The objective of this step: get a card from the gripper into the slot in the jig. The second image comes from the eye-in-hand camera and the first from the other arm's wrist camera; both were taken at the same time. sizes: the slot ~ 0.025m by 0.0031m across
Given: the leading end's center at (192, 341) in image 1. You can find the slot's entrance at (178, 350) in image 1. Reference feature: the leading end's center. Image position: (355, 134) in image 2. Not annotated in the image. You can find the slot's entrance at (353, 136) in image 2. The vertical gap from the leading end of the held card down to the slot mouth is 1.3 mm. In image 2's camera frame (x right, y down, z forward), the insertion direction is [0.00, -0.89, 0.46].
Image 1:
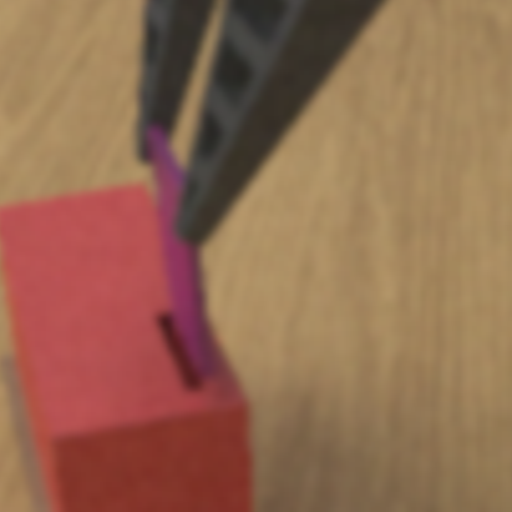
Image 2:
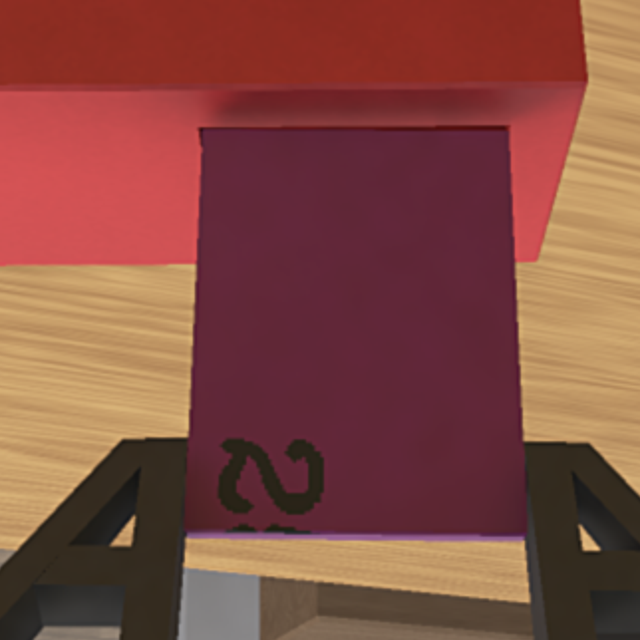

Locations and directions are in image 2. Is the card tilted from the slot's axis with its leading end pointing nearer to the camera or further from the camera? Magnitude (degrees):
3 deg nearer
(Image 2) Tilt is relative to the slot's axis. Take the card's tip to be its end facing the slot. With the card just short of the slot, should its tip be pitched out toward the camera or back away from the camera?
Back away from the camera
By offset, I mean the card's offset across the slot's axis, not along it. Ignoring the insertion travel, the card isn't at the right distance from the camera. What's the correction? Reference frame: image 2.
Move it farther from the camera.
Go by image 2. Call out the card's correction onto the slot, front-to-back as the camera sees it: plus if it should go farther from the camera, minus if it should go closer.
+2.4 mm
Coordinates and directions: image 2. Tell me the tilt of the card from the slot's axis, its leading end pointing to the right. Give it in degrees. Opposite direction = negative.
+1
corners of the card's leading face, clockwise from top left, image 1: (170, 308), (182, 305), (216, 377), (203, 380)
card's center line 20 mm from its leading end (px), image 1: (178, 230)
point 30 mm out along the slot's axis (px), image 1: (167, 179)
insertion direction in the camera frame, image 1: [0.11, 0.77, 0.63]
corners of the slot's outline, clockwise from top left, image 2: (197, 127), (510, 125), (506, 144), (200, 146)
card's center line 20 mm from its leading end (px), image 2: (355, 375)
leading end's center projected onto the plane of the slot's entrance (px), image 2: (355, 120)
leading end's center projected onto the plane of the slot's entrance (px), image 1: (192, 348)
